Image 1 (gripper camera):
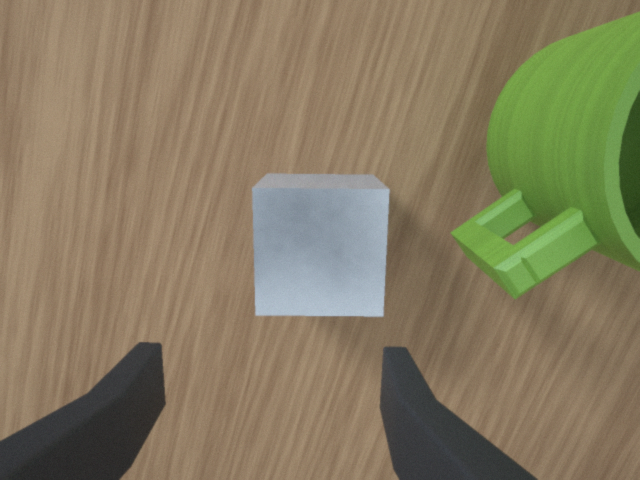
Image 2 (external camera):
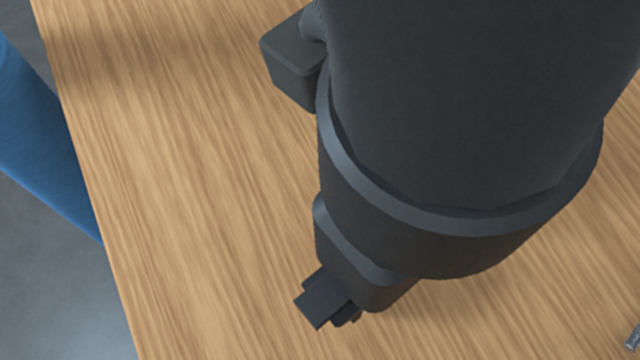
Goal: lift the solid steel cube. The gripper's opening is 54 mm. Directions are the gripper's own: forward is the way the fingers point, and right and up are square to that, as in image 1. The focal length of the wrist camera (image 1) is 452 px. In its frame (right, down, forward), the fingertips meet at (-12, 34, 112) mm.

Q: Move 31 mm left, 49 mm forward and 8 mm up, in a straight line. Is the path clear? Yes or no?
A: No

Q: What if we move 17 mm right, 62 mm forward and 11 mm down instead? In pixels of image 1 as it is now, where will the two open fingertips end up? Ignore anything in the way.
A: (263, 314) and (402, 317)

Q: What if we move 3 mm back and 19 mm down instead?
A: (164, 450) and (378, 453)

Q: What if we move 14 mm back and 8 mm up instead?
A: (139, 376) and (392, 380)

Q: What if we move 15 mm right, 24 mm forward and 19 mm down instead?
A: (242, 390) and (415, 393)
